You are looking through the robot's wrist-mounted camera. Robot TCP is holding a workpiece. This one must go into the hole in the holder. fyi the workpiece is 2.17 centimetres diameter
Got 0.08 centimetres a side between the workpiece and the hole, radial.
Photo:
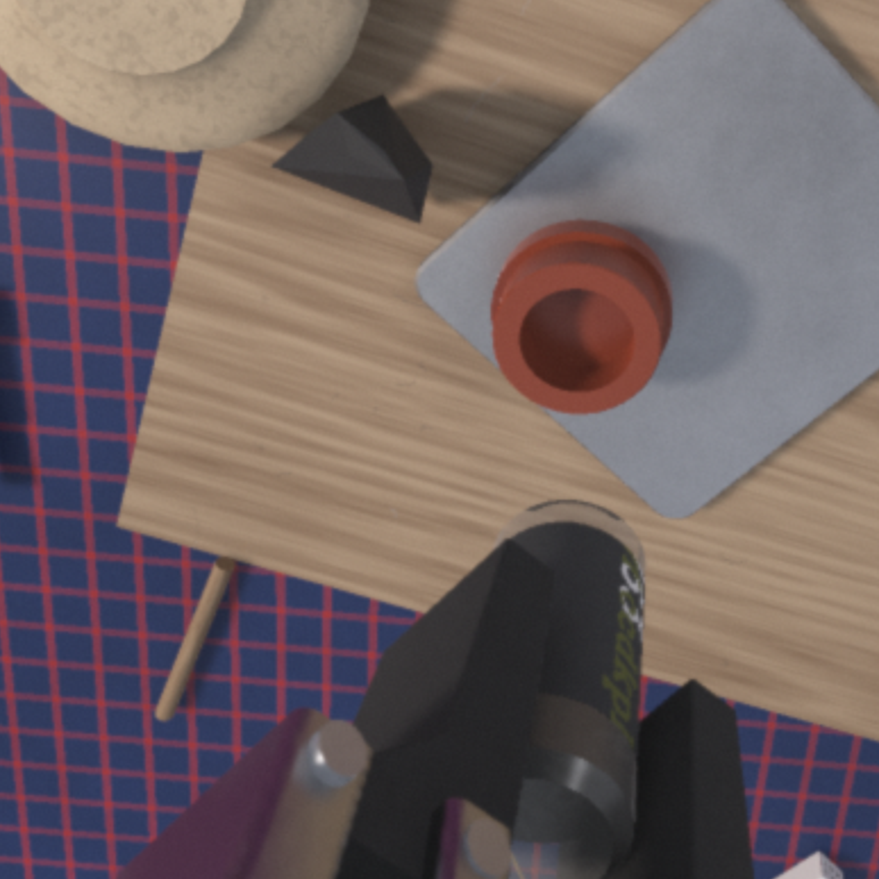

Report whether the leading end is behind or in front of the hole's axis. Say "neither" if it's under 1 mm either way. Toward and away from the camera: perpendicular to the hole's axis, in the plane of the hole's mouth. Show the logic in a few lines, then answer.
Leading end at (570, 555), hole at (577, 341)
Gap along the axis ≈ 68.7 mm
Pushed straight in, it lands at (602, 328)
Its miss has a component of 16.5 px toward the viewer
Scale that way ≈ 4.46 px/mm
Offset = 16.5 / 4.46 = 3.7 mm
So: In front
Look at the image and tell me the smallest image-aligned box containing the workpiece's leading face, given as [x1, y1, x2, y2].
[508, 503, 631, 605]
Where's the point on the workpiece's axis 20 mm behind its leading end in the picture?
(555, 660)
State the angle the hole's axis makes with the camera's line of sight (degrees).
29°
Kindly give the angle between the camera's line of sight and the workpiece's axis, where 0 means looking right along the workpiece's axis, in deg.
39°
